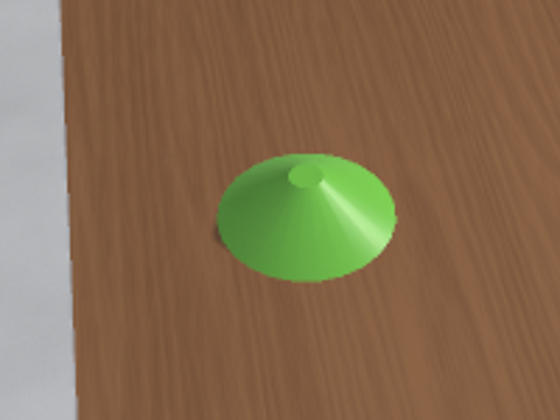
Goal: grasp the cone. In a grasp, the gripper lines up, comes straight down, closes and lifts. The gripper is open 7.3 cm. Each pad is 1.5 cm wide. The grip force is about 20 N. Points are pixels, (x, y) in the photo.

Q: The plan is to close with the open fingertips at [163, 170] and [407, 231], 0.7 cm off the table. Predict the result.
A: It slips out of the fingers as they lift.
